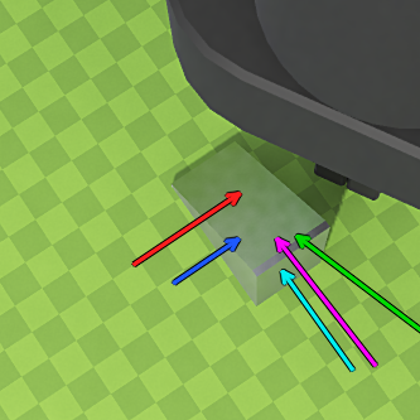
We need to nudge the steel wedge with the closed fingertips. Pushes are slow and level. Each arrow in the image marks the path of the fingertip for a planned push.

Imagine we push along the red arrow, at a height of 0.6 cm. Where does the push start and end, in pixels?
From (134, 264) to (238, 194)

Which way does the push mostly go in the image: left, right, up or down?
right

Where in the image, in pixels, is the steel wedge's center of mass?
(258, 229)

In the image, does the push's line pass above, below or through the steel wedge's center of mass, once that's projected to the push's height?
Above it

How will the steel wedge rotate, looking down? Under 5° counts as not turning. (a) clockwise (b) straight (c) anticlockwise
a
